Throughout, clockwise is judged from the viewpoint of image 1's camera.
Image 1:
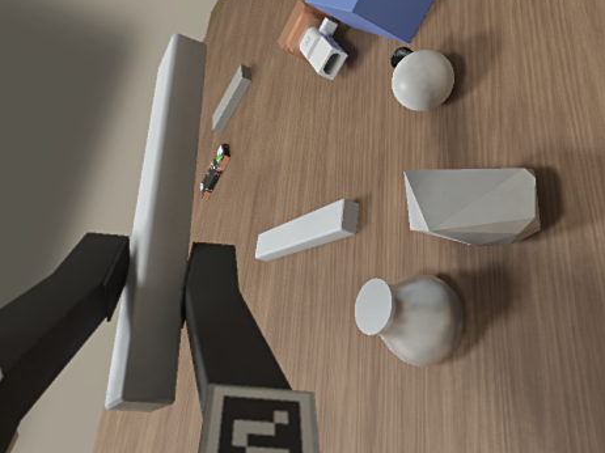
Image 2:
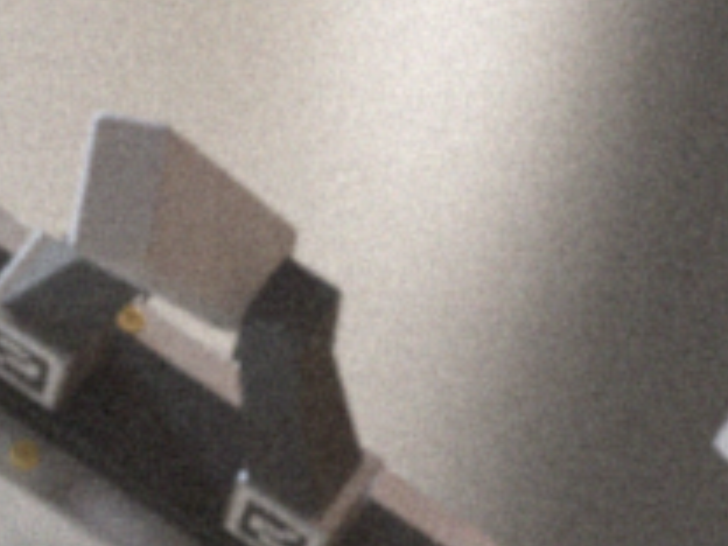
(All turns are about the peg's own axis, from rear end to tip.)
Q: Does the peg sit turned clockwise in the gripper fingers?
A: yes
